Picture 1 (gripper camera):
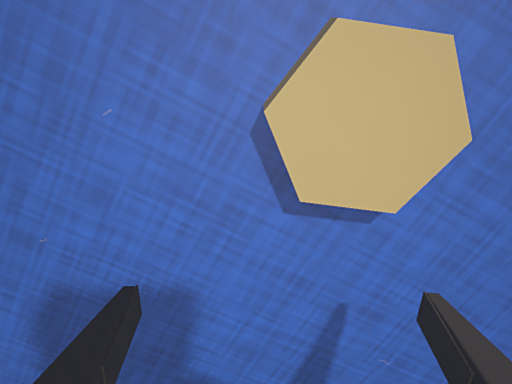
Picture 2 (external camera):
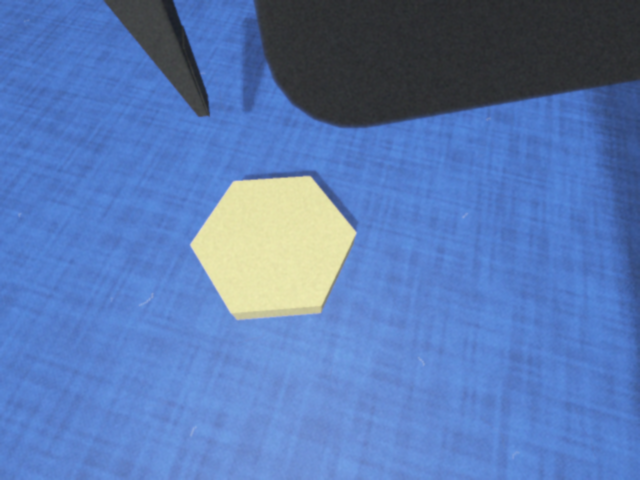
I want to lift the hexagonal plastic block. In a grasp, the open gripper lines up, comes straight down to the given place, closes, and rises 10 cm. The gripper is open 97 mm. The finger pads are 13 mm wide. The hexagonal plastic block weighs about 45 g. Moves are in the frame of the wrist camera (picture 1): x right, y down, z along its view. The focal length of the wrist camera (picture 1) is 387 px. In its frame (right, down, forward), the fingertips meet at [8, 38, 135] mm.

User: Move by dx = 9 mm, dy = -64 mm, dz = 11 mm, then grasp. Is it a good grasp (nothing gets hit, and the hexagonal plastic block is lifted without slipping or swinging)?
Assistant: No

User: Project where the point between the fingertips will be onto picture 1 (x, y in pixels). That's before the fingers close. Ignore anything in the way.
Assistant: [301, 124]
